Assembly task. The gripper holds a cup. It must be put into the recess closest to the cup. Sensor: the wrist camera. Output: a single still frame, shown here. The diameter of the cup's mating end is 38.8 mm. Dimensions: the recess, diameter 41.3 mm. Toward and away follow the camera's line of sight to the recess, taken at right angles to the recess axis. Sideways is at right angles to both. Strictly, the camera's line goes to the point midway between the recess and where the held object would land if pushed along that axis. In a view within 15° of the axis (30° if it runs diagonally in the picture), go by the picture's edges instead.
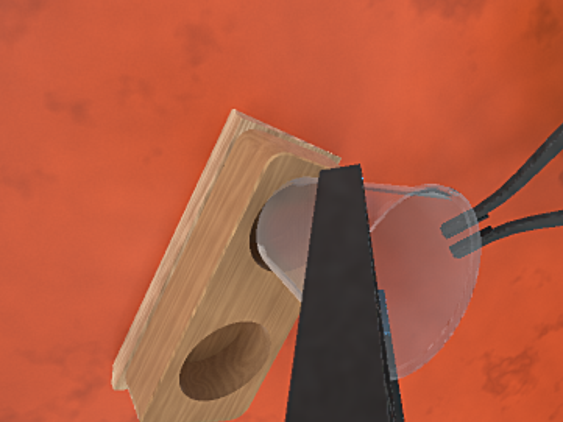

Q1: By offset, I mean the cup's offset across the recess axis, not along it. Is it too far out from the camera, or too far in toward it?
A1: Too far in toward the camera, 3.6 mm.
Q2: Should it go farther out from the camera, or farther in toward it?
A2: Farther out from the camera, 3.6 mm.
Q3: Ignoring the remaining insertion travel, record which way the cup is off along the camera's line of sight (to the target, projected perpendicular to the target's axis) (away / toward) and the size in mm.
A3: Toward, 3.6 mm
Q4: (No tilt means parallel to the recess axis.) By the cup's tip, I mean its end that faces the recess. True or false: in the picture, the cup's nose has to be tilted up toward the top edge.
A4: True
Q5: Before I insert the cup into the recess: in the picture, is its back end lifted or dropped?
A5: Lifted
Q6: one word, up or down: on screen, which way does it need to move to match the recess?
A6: down
